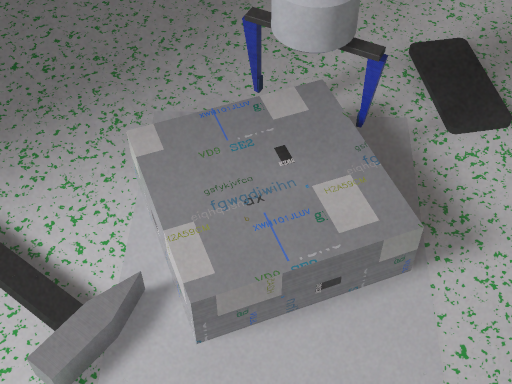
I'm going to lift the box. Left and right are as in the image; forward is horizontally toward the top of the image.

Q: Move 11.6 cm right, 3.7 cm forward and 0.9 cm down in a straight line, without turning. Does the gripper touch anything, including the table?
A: No.
